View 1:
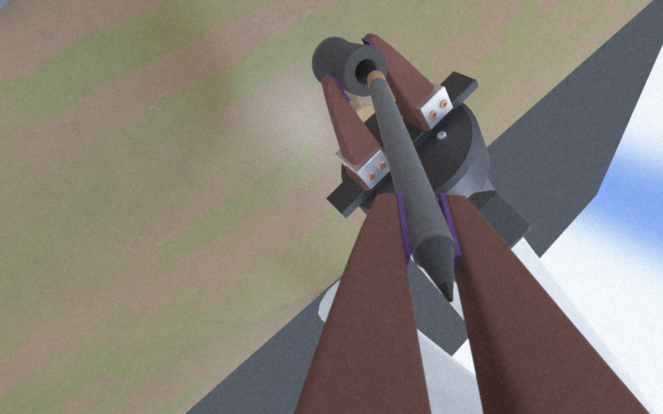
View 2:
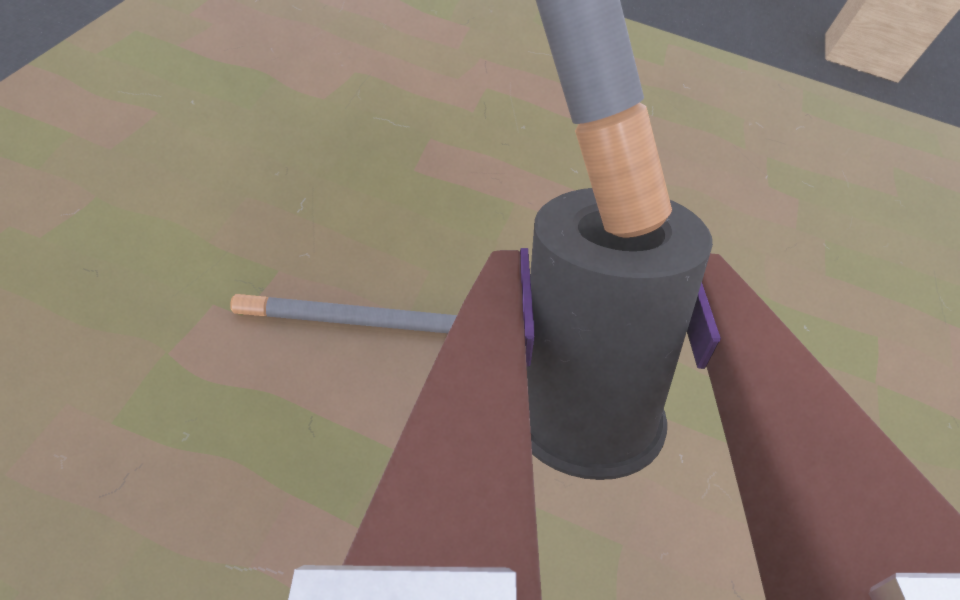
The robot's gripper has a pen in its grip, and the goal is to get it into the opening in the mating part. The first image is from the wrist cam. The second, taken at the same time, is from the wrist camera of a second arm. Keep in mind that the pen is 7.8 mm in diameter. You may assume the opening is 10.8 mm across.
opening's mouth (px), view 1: (366, 72)
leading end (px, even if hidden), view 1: (375, 78)
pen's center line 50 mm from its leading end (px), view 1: (387, 114)
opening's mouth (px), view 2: (622, 225)
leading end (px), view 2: (639, 226)
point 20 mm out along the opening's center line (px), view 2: (652, 57)
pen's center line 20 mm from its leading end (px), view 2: (591, 51)
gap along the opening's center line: 2.4 mm
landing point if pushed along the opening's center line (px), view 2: (635, 243)
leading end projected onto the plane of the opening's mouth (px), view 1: (372, 78)

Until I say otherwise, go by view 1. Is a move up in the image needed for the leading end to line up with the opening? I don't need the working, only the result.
yes

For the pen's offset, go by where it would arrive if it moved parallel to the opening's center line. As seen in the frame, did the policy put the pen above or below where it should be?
Below

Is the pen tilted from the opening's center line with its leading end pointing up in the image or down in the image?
up

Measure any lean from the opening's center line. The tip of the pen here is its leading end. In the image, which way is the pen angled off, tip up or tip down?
Tip up

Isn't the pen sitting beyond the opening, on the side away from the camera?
Yes

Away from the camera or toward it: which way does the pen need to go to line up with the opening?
toward

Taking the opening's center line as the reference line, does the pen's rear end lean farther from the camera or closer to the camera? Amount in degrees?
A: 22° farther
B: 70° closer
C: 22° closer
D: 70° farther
C

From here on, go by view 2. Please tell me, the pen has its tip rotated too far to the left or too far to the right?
Too far to the right.

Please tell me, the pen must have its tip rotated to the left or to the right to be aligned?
To the left.

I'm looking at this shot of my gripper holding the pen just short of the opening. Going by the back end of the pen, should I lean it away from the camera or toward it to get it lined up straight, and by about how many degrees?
Toward the camera, 6°

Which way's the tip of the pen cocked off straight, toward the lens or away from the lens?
Toward
